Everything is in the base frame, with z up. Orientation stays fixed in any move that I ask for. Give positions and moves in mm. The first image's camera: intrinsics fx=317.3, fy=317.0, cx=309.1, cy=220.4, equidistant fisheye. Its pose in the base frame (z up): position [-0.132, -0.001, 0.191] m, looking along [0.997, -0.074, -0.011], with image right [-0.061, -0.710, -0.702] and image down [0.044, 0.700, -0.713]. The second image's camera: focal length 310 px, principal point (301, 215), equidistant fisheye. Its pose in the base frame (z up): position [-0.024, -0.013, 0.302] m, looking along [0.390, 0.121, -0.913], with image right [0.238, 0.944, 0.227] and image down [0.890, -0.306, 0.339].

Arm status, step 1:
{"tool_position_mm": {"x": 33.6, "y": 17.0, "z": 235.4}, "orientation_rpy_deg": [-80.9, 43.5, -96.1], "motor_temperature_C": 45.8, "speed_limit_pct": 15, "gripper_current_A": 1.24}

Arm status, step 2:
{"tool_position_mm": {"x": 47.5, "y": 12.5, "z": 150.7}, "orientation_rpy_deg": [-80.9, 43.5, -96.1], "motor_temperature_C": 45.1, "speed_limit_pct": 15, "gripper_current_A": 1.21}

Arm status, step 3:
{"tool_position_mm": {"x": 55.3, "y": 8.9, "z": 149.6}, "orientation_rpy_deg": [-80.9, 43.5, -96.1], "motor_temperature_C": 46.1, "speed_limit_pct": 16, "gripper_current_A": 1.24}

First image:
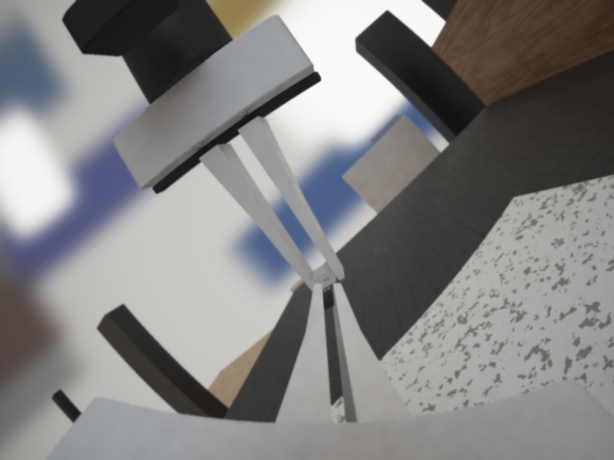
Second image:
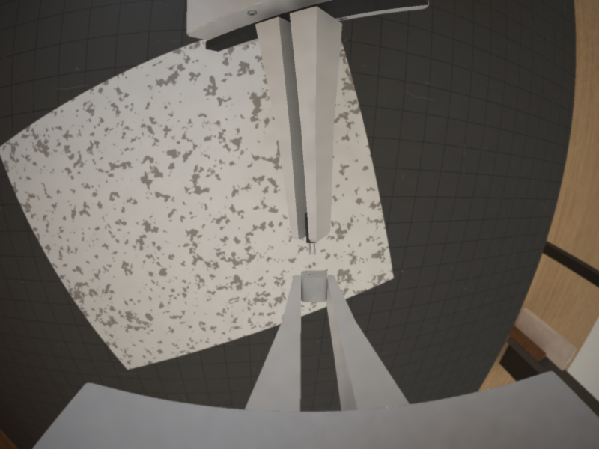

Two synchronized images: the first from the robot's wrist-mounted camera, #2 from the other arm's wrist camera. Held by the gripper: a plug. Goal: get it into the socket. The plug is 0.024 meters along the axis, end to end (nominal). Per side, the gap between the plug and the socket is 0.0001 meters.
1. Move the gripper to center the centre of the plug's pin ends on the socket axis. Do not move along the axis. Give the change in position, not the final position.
{"x": -0.3, "y": -0.8, "z": 1.2}
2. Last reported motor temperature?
46.1 C
